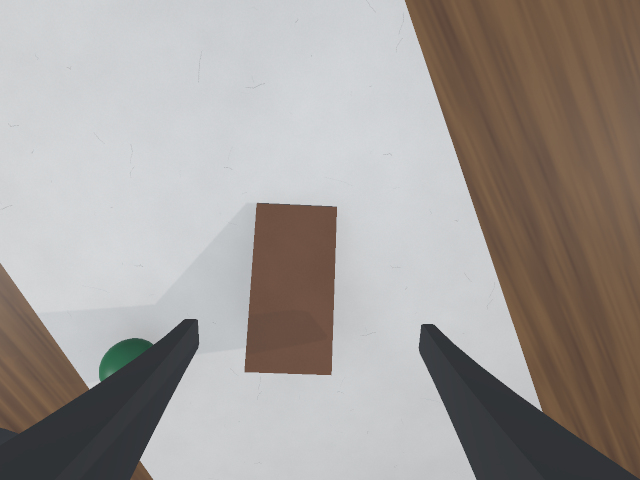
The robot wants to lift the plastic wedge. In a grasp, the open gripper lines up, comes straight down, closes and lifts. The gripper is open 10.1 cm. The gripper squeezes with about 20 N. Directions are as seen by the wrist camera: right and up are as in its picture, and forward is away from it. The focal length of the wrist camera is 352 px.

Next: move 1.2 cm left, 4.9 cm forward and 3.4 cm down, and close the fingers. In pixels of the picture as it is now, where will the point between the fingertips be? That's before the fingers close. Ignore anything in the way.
(291, 368)

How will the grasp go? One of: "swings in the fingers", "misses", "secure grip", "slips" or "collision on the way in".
misses

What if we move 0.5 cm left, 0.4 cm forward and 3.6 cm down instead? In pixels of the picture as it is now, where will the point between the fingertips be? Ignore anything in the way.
(298, 408)

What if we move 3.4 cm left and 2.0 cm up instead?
(235, 290)
